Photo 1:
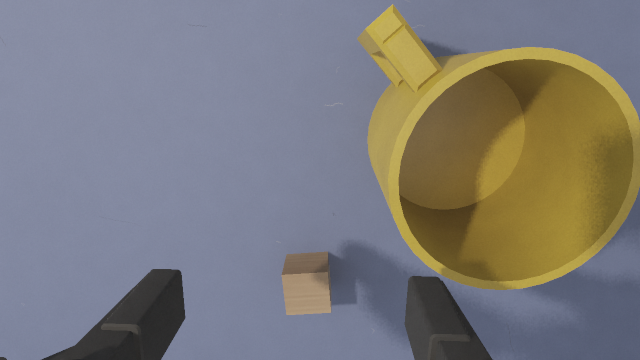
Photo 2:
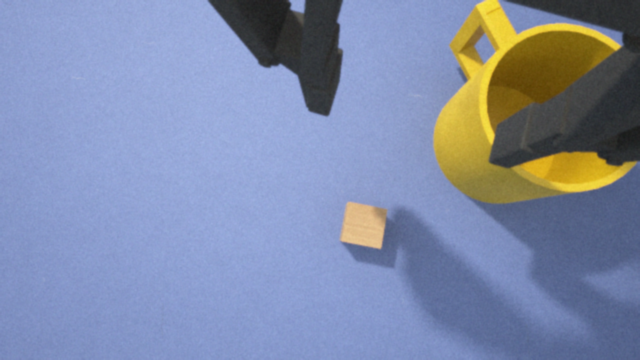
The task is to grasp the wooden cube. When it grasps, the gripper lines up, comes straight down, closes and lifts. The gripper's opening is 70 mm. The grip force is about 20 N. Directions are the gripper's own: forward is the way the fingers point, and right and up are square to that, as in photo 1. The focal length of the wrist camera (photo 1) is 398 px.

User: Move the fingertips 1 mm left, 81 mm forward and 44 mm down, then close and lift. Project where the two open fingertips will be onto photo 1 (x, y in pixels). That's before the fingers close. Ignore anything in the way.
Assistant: (241, 284) and (370, 288)

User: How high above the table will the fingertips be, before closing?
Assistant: 19 mm

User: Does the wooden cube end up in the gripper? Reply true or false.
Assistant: true

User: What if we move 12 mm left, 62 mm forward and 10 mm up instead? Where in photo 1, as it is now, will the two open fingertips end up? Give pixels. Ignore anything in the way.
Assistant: (204, 201) and (356, 204)

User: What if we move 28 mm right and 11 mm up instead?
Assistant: (271, 265) and (501, 271)
